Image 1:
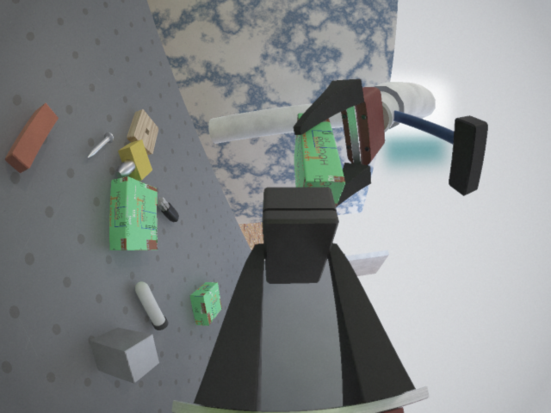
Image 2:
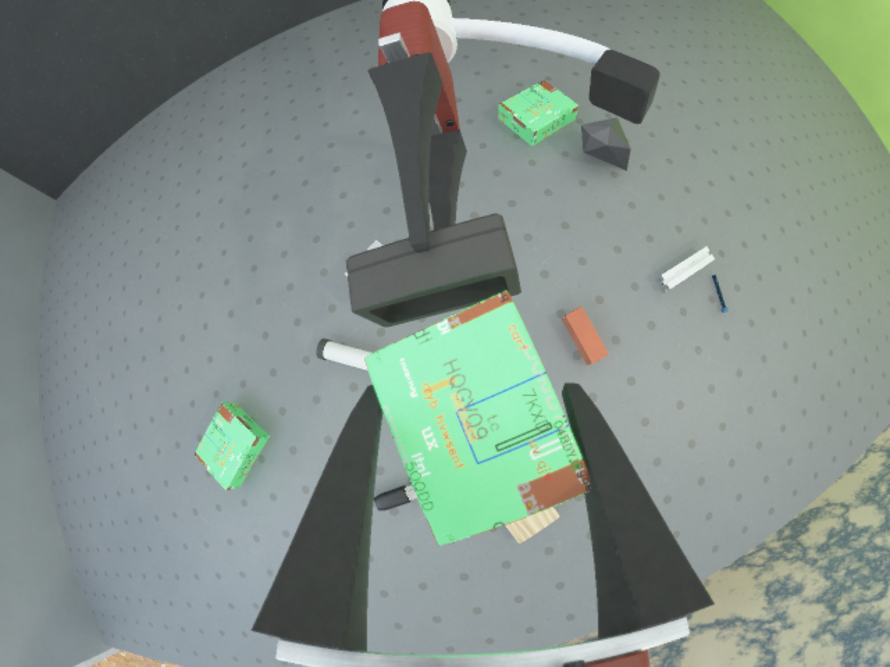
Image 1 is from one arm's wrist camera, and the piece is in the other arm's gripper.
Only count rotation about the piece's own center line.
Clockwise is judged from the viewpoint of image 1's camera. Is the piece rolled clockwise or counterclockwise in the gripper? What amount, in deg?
Clockwise, 16°

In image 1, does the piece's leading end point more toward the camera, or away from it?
Toward
